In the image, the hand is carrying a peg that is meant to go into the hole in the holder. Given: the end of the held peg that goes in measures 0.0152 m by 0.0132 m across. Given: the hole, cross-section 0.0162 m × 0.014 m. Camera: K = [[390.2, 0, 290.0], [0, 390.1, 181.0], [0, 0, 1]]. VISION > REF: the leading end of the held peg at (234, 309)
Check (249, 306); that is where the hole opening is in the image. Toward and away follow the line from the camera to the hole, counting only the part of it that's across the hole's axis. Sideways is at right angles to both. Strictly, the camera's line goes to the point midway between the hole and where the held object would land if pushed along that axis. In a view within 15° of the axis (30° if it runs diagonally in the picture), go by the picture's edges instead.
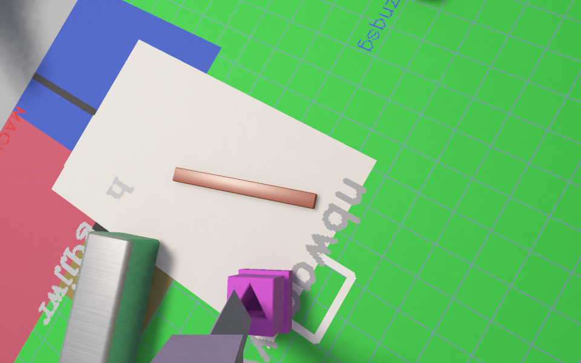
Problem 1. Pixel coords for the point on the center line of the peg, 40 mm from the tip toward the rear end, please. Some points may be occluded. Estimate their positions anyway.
(216, 350)

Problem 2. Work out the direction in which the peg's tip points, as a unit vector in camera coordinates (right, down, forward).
[0.00, 0.00, 1.00]

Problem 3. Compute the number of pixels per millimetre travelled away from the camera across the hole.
2.2

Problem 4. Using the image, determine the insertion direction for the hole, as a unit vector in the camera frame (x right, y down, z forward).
[0.25, 0.16, 0.96]

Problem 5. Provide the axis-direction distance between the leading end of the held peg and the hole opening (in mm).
7.0 mm

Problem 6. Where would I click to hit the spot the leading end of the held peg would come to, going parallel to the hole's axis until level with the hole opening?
(240, 307)

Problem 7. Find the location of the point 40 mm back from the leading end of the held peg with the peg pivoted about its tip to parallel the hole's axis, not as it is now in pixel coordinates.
(186, 328)

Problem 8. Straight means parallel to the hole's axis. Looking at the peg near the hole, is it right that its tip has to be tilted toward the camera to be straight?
Yes

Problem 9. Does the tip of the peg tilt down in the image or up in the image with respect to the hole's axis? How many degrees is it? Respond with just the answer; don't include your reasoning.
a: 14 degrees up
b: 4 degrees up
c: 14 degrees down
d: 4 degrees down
a

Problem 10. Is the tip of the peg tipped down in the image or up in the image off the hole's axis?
up

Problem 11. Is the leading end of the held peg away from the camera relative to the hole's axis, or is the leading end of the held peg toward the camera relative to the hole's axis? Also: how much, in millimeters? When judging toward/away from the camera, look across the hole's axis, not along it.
away, 4.1 mm

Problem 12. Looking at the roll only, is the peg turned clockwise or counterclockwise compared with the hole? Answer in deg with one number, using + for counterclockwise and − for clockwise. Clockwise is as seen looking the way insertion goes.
0
